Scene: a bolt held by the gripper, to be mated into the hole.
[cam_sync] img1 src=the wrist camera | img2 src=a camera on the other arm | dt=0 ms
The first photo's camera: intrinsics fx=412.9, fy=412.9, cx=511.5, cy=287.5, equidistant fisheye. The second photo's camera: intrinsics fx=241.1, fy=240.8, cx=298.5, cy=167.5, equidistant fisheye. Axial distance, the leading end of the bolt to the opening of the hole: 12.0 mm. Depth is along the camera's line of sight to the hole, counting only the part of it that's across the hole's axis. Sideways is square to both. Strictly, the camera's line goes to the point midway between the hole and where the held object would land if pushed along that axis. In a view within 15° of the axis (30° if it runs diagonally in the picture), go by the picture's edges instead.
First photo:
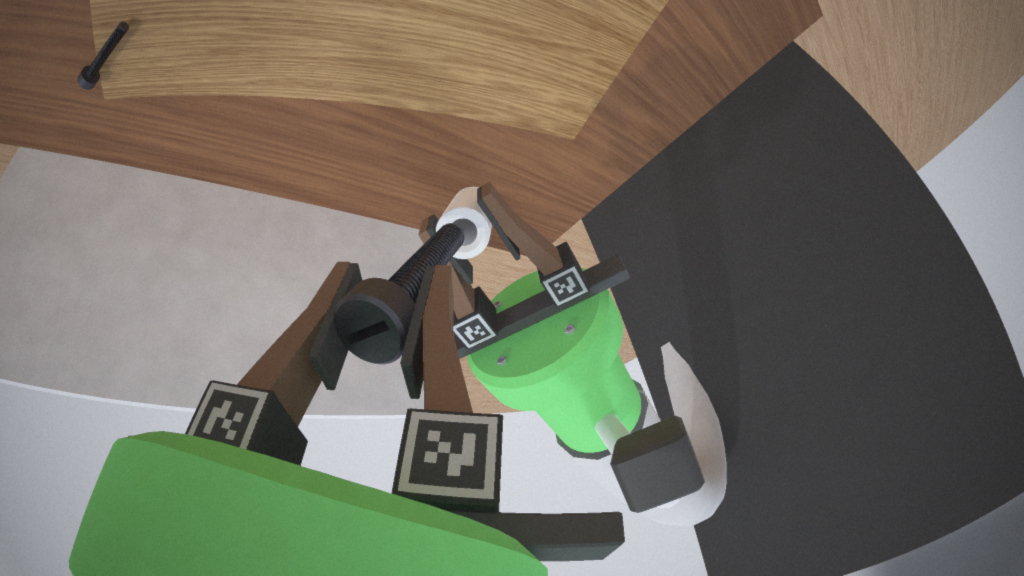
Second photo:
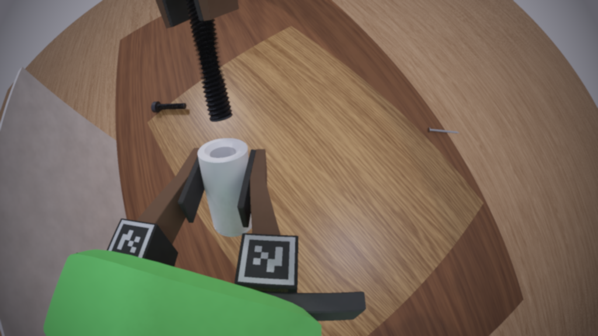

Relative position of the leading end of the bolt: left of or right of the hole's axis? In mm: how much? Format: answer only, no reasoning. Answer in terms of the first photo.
Left, 3.2 mm

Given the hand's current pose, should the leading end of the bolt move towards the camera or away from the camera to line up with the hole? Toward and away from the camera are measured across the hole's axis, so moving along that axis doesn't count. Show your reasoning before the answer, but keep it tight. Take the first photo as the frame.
The first photo: leading end at (452, 235), hole at (462, 233)
The second photo: leading end at (221, 118), hole at (222, 148)
Let g be the gap along the axis, d the offset away from the first photo's camera, and s the offset to the right in the first photo
s ≈ -3.2 mm
In the first photo it looks 2.0 mm out along the axis: 0.32 g + 0.95 d + 0.03 s = 2.0
In the second photo it looks 12.4 mm out along the axis: 0.89 g - 0.12 d - 0.44 s = 12.4
Solving: g = 12.1 mm, d = -1.9 mm
Answer: Away

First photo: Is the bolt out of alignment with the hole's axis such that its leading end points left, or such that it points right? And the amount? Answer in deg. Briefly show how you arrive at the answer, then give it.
Leading end at (452, 235)
50 mm back along its center line: (392, 302)
If it were straight, that would be at (422, 297)
The difference has a component of 26.3 px left
At about 3.97 px/mm, that's 26.3 / 3.97 = 6.6 mm
Its tail end leans asin(6.6 / 50) = 8° that way, so its leading end points right
Answer: Right, 8°

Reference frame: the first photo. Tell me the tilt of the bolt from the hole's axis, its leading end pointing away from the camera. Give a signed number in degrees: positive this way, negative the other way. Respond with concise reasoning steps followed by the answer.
Leading end at (452, 235)
50 mm back along its center line: (392, 302)
If it were straight, that would be at (422, 297)
The difference has a component of 18.0 px away from the camera
At about 3.46 px/mm, that's 18.0 / 3.46 = 5.2 mm
Its tail end leans asin(5.2 / 50) = 6° that way, so its leading end points towards the camera
Answer: -6
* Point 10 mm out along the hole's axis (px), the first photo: (459, 241)
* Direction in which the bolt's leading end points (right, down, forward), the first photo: [0.18, -0.45, 0.88]
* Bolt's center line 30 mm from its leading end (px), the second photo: (206, 45)
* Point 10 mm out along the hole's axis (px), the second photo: (219, 126)
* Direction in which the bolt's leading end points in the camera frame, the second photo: [0.12, 0.87, 0.49]
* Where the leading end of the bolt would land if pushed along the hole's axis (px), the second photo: (224, 144)
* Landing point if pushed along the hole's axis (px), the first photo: (456, 226)

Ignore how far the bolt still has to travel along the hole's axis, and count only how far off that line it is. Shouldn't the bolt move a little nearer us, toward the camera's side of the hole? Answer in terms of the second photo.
Yes

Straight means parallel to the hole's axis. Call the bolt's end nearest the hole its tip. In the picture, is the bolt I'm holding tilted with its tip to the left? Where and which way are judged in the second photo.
No

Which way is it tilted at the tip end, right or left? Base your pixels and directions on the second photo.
right
